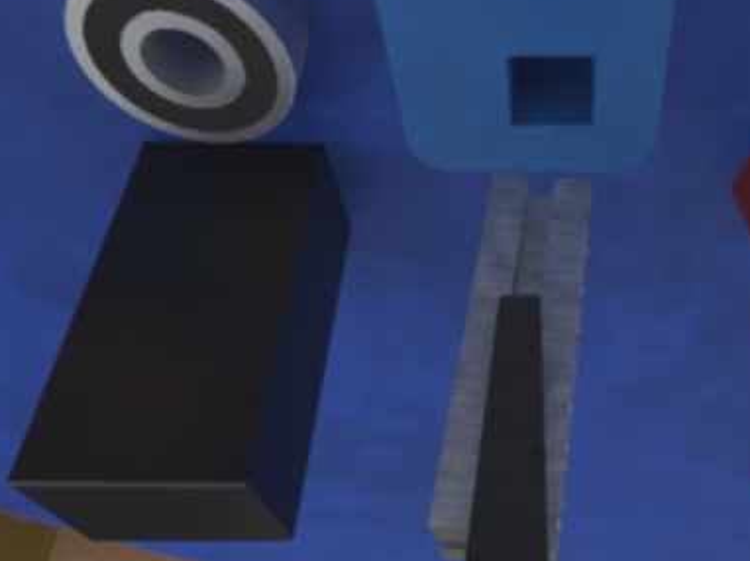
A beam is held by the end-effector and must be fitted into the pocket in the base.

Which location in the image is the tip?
(543, 208)
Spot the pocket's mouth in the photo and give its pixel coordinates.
(551, 92)
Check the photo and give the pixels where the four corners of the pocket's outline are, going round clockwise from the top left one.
(506, 55), (596, 55), (593, 125), (510, 125)
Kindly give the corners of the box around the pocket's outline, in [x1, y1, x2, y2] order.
[506, 55, 596, 125]
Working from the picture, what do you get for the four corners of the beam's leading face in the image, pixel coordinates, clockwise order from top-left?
(493, 173), (592, 180), (588, 241), (499, 234)
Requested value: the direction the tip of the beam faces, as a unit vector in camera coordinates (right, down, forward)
[0.10, -0.87, 0.49]
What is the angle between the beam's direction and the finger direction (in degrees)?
6
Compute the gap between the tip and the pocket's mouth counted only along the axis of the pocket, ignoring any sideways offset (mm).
29.0
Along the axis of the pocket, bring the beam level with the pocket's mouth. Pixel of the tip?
(545, 87)
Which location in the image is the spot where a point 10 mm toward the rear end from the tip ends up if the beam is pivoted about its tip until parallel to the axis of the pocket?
(542, 258)
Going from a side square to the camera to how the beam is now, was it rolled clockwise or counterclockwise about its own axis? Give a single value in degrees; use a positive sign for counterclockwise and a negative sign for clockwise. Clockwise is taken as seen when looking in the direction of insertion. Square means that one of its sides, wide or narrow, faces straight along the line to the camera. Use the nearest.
6
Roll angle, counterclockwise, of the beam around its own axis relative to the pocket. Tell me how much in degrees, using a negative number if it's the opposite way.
0
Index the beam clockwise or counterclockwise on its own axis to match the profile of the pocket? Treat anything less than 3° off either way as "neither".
neither
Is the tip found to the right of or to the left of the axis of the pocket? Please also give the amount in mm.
1.2 mm left
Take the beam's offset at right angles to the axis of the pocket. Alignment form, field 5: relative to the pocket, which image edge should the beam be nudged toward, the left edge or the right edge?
Right edge
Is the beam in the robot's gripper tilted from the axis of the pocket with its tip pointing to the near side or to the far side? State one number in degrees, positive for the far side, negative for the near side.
-3
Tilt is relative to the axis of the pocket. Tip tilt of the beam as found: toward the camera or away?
As found, the tip is tilted 3° toward the camera.
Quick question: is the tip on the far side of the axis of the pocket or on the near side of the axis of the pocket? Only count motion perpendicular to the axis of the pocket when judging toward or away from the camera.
near side
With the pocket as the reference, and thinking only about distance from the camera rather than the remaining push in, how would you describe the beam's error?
Closer to the camera than the target
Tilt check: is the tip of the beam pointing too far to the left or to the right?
right
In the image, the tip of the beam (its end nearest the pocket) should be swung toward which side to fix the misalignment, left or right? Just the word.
left
